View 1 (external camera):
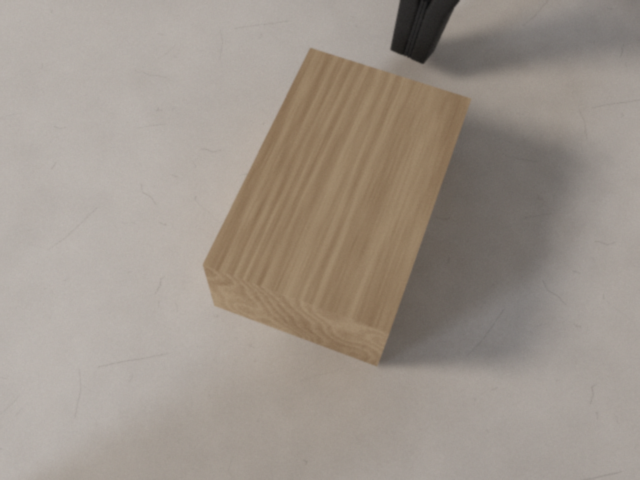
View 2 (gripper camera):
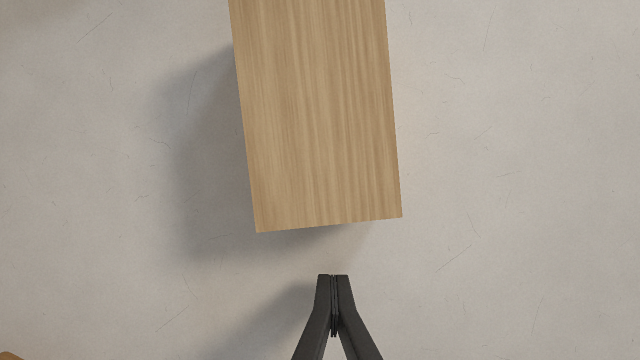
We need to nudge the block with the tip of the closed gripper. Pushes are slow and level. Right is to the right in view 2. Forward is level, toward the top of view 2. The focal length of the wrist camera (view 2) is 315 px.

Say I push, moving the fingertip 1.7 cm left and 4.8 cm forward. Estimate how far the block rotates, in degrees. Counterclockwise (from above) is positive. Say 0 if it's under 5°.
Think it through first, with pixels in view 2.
The push goes from (332, 285) to (297, 189).
In view 2, it goes mostly up.
The center of mass is at (317, 117).
The push's line passes left of the center of mass.
Pushing up, left of the center of mass, turns it clockwise.
Answer: -10
